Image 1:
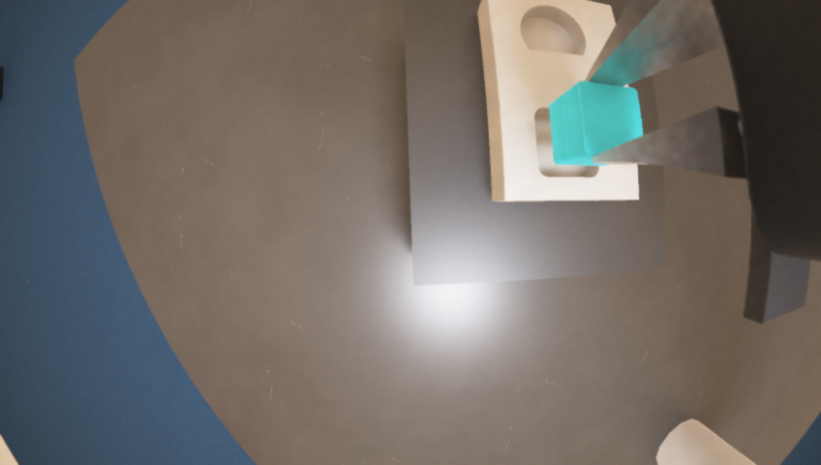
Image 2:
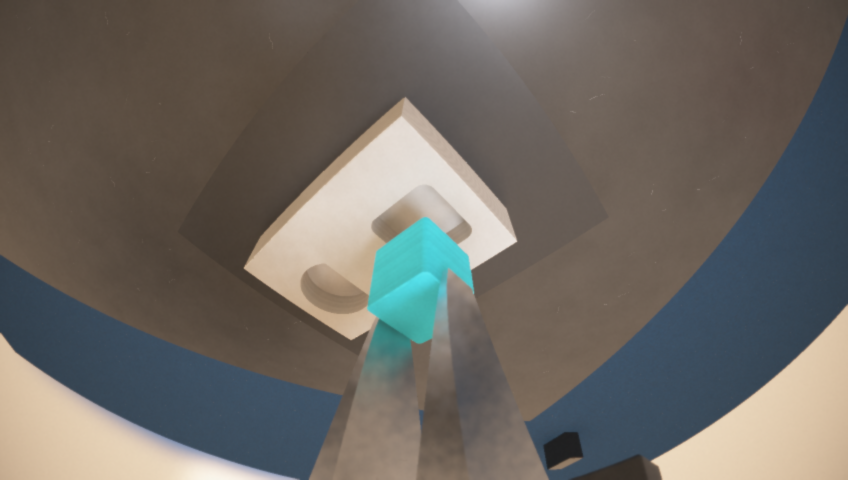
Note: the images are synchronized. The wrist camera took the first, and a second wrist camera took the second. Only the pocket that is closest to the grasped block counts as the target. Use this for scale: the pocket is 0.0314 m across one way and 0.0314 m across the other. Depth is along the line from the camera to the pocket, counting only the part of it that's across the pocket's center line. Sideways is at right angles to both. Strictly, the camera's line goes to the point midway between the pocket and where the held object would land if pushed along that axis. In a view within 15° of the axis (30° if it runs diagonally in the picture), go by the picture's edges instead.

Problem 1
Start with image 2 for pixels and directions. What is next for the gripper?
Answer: It's lined up and straight, so slide it straight in.
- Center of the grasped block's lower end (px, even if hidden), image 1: (578, 134)
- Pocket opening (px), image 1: (568, 142)
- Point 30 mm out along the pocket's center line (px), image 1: (601, 128)
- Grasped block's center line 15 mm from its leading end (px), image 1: (596, 126)
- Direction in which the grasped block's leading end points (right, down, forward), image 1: [0.01, -0.06, 1.00]
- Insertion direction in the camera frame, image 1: [0.01, -0.07, 1.00]
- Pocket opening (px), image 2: (421, 229)
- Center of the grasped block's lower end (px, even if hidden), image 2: (422, 254)
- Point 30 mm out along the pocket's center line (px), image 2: (421, 282)
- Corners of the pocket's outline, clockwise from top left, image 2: (365, 226), (425, 179), (476, 231), (418, 270)
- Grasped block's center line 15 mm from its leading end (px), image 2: (422, 283)
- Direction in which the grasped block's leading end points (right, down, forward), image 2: [0.00, -0.62, 0.79]
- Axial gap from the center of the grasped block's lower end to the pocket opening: 13.8 mm
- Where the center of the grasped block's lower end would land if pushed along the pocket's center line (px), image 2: (422, 232)
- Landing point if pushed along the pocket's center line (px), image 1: (565, 140)
